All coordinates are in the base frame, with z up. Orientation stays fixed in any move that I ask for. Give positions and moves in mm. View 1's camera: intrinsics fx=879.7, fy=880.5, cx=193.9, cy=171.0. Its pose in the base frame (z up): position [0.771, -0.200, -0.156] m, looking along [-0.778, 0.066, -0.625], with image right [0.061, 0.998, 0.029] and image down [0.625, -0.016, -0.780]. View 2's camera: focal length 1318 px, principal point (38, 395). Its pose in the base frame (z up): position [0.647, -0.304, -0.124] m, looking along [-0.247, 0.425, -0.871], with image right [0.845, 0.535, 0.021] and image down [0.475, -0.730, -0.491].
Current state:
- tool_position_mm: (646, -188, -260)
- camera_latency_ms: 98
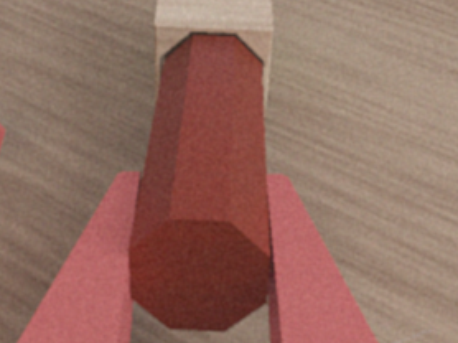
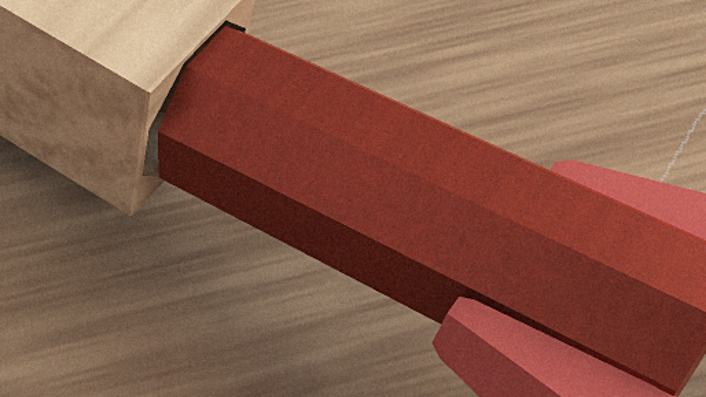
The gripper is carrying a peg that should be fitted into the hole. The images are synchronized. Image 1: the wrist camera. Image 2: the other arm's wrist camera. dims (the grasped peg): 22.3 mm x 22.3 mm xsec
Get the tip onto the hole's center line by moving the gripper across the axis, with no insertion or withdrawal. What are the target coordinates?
(646, -188, -260)

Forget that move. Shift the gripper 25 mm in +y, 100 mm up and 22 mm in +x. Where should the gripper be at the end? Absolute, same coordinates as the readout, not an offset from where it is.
(668, -163, -160)
